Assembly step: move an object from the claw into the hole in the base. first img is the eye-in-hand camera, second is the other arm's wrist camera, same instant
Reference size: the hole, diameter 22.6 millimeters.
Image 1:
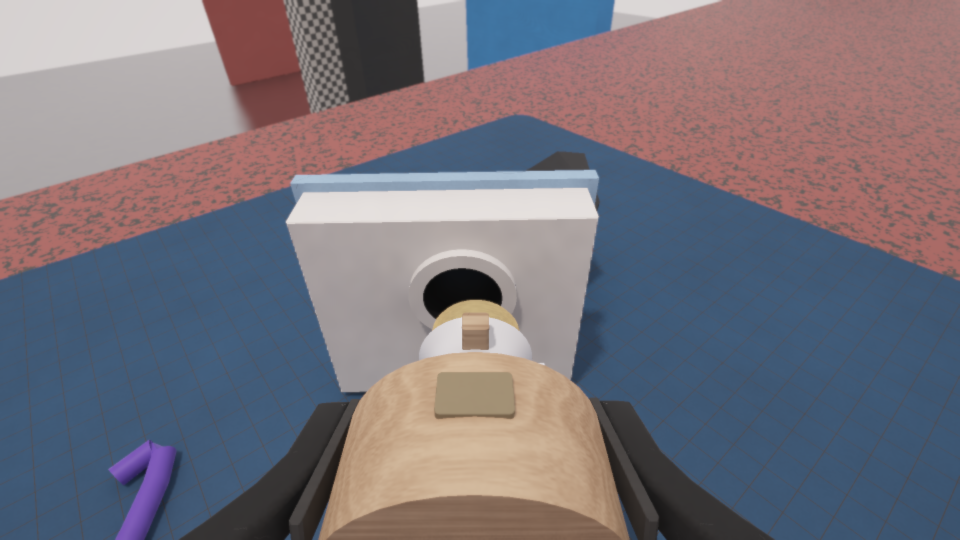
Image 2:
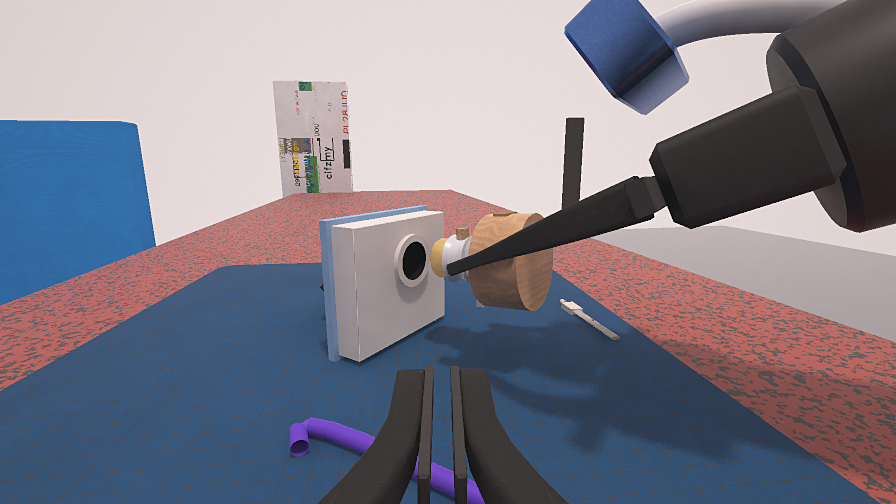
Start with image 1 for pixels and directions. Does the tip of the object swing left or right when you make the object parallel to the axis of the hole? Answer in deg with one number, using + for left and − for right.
0.4
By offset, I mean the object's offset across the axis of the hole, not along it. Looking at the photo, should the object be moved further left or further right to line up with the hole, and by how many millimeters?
Further left, 4 mm
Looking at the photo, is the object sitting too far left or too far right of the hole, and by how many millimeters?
Too far right, 4 mm
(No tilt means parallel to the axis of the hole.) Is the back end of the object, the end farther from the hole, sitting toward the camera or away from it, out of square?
Toward the camera
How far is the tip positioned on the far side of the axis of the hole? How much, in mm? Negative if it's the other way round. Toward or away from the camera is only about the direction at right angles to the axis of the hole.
-3
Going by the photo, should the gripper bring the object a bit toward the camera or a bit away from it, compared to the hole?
A bit away from the camera, 3 mm.
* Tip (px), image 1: [475, 332]
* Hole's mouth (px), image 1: [462, 299]
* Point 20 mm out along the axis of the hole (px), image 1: [461, 353]
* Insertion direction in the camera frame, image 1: [-0.01, -0.62, 0.78]
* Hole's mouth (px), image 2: [414, 260]
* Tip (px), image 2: [440, 257]
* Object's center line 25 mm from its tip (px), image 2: [479, 259]
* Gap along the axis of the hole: 16 mm
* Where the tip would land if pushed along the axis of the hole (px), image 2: [418, 254]
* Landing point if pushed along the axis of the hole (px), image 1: [475, 291]
